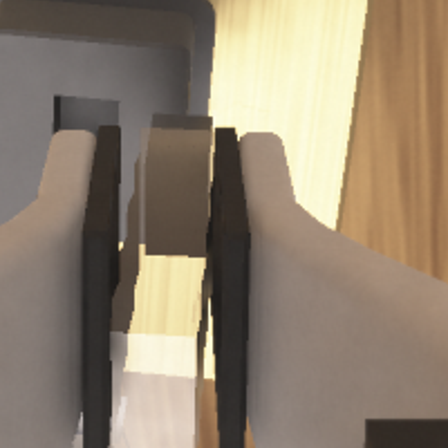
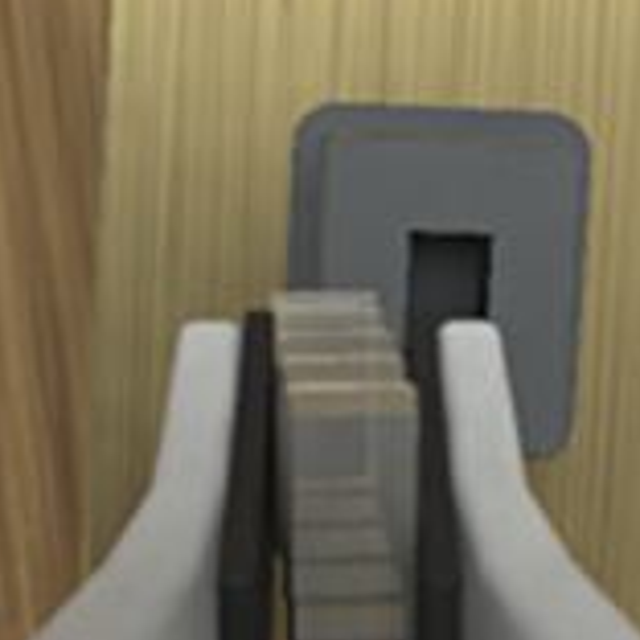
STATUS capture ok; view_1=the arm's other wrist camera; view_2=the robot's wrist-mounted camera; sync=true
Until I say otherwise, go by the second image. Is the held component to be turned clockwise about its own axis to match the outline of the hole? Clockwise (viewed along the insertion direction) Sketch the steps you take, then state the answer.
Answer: Across its tip, its midline runs from x=281, y=370 to x=356, y=368
Matched to the hole, that would run from x=282, y=368 to x=355, y=370
So it's rolled about 3° counterclockwise
=> Yes
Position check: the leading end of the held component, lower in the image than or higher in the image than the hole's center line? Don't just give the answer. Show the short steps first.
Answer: Tip at x=319, y=369, hole at x=447, y=302
Gap along the axis ≈ 6.2 mm
Pushed straight in, it lands at x=314, y=347
Its miss has a component of 43.0 px down in the image
Scale that way ≈ 13.24 px/mm
Offset = 43.0 / 13.24 = 3.2 mm
=> Lower
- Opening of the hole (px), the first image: x=84, y=143
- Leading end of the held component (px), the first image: x=182, y=157
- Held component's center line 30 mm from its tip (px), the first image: x=156, y=376
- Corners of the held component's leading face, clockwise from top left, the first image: x=154, y=113, x=211, y=116, x=209, y=199, x=154, y=196
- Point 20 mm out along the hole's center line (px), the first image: x=57, y=271
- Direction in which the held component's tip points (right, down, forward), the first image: [0.07, -0.51, 0.86]
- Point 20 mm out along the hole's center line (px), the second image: x=490, y=372
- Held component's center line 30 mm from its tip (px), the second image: x=351, y=517
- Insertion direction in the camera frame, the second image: [-0.07, -0.08, 0.99]
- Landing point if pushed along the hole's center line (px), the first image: x=186, y=120
